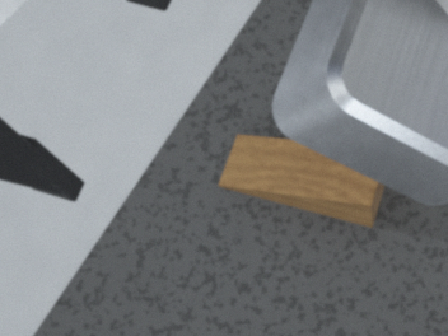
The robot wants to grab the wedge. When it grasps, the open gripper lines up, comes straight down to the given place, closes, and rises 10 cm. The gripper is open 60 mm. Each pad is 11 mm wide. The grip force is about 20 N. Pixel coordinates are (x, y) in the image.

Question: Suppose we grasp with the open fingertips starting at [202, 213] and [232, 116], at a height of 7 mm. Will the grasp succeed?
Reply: No.
